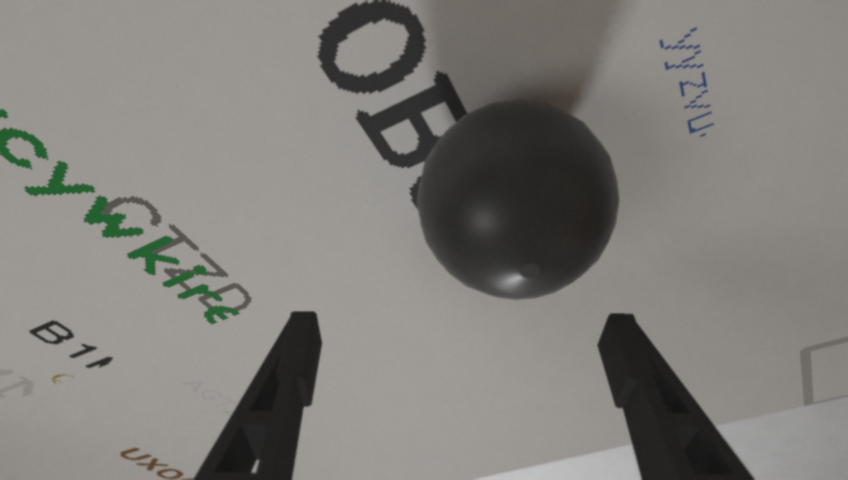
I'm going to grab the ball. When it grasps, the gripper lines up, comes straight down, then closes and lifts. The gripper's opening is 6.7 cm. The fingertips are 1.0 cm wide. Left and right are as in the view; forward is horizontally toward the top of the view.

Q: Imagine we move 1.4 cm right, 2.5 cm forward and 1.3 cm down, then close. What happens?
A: It's held firmly, and lifts cleanly.

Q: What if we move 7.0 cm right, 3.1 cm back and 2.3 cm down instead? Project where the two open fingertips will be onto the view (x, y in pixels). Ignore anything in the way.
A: [572, 330] and [788, 332]
